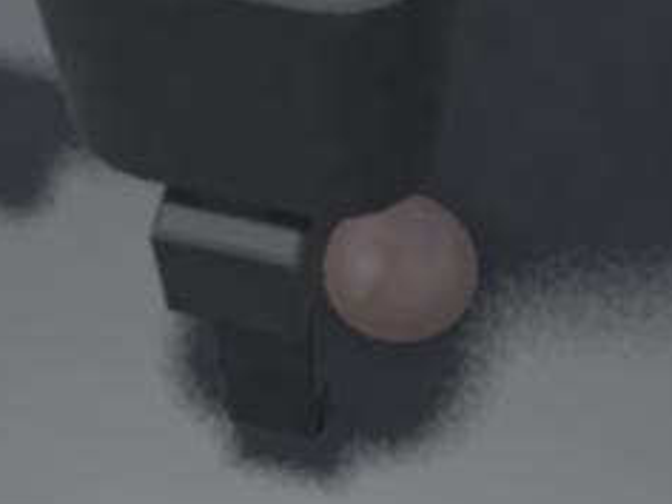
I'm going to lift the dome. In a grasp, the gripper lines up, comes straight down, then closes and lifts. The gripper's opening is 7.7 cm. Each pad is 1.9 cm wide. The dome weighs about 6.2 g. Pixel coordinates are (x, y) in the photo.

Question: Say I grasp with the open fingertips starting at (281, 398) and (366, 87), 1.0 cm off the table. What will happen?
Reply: It slips out of the fingers as they lift.
